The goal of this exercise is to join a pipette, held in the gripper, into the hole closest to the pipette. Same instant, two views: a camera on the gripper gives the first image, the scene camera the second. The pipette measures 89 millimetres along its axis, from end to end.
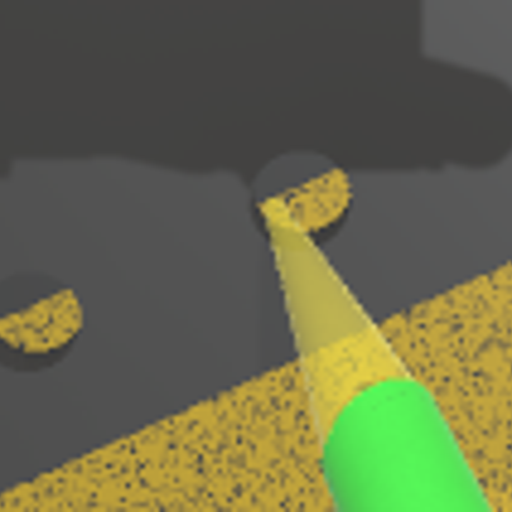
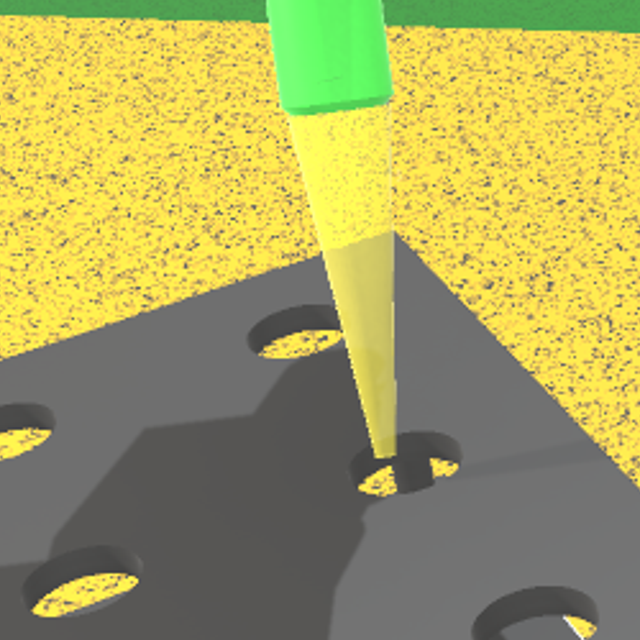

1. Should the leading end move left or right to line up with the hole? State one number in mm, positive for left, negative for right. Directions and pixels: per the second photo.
-2
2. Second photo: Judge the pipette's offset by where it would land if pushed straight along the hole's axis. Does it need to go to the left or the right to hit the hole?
right
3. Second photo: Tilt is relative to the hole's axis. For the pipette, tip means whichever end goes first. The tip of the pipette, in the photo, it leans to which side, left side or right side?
left
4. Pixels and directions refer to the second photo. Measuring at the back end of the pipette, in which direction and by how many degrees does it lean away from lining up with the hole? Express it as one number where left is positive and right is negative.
-4°
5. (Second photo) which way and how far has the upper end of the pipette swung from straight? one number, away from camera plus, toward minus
+22°
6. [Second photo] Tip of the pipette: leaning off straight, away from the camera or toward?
Toward
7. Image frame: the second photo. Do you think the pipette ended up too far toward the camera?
Yes
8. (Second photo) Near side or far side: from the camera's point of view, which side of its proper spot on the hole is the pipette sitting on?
Near side
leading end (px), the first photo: (273, 205)
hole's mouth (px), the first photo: (299, 200)
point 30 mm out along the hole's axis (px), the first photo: (269, 394)
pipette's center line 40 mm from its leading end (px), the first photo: (391, 464)
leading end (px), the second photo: (385, 455)
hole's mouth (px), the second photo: (405, 462)
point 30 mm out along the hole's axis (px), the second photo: (351, 211)
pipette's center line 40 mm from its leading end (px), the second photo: (333, 73)
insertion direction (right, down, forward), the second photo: [0.12, 0.88, 0.45]
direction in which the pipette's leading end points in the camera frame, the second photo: [0.12, 0.99, 0.08]
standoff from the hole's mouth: 3 mm
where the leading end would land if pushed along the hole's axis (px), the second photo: (391, 479)
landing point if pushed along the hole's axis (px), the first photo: (276, 190)
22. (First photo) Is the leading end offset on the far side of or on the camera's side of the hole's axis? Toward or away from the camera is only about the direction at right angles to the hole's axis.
camera's side
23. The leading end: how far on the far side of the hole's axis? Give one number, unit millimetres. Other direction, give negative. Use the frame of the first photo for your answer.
-1
